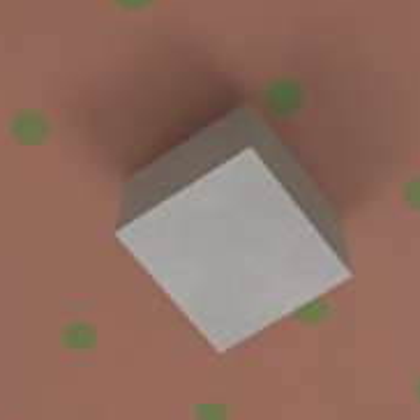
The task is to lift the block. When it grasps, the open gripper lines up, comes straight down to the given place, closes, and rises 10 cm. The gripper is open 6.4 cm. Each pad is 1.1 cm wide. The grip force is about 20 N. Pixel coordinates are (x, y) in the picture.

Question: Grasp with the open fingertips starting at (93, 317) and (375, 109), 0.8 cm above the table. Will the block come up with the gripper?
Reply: Yes
